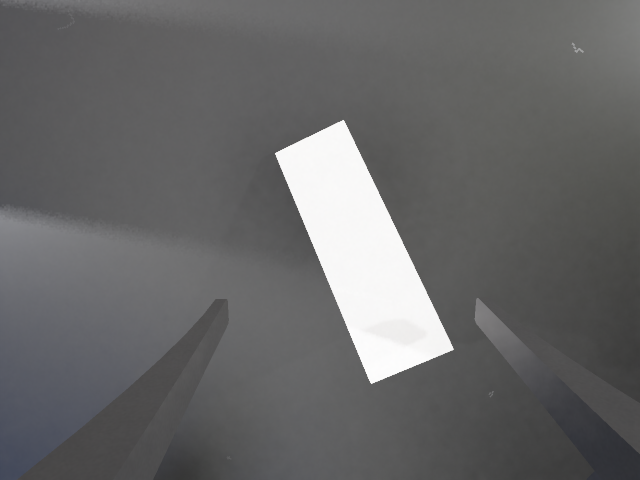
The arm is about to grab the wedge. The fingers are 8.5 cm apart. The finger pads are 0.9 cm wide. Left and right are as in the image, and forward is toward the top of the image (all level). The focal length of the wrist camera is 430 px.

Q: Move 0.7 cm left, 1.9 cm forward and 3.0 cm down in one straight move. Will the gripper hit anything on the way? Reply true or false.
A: false

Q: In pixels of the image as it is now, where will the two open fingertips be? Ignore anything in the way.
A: [224, 236] and [436, 234]
